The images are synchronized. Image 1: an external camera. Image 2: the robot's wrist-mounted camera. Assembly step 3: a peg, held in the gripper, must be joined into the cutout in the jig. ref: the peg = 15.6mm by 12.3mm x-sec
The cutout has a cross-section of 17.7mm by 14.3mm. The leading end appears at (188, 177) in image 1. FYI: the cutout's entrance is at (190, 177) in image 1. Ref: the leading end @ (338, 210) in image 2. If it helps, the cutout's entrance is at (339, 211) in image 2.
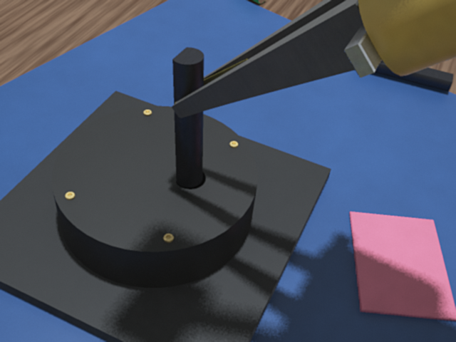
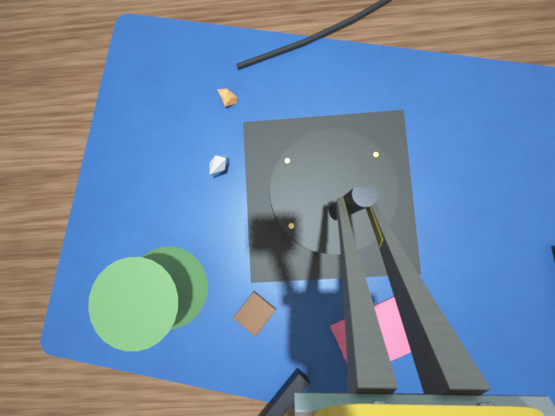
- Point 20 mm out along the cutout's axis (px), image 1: (191, 152)
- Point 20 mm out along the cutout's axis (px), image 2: (343, 209)
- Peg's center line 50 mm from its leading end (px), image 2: (352, 202)
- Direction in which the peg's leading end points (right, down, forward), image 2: [0.02, 0.14, 0.99]
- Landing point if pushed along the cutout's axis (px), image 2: (338, 211)
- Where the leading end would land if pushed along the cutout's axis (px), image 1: (188, 178)
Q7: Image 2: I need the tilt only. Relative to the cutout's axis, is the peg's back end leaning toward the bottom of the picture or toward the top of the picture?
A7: Up
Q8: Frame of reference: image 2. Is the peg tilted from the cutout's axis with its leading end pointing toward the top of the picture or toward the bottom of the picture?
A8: Down
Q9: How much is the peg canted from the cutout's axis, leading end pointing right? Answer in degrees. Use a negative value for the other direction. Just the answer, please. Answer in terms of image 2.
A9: -1
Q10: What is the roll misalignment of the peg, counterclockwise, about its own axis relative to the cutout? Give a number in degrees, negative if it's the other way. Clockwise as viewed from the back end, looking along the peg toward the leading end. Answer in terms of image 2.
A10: -3
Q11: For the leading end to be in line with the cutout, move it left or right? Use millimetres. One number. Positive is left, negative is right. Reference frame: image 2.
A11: -0.9
